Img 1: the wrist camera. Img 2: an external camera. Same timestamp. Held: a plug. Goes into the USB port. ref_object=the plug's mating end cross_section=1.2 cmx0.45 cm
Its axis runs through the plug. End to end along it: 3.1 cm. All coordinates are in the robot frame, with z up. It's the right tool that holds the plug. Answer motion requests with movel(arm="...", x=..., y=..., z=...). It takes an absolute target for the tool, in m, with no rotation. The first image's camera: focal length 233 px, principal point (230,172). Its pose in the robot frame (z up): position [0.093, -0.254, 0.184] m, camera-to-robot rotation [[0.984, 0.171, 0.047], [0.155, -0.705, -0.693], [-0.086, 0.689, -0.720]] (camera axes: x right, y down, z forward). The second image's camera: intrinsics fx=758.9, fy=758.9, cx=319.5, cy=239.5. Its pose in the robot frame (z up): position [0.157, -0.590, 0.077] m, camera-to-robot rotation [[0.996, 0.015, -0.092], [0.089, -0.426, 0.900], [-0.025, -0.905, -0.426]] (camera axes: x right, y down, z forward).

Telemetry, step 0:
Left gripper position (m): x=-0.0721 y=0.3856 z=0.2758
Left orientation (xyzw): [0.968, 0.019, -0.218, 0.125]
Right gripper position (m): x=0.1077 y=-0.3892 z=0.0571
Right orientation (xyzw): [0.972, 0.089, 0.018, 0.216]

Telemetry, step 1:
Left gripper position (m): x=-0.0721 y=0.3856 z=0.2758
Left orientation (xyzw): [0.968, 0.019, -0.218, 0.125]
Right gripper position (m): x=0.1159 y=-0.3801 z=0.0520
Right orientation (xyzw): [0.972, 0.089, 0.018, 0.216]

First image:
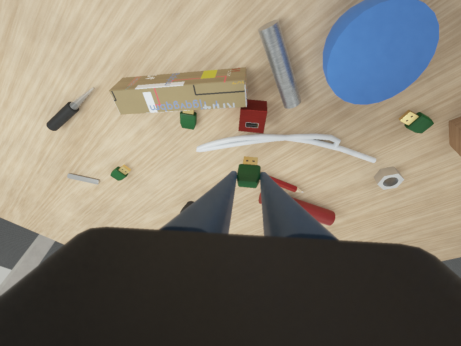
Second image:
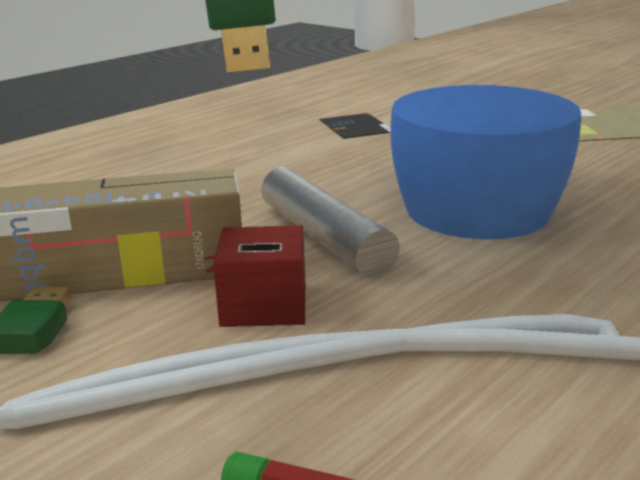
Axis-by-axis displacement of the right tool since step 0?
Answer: x=0.0082 y=0.0091 z=-0.0051
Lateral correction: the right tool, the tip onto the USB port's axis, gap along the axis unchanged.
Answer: movel(arm="right", x=0.1160, y=-0.3811, z=0.0520)
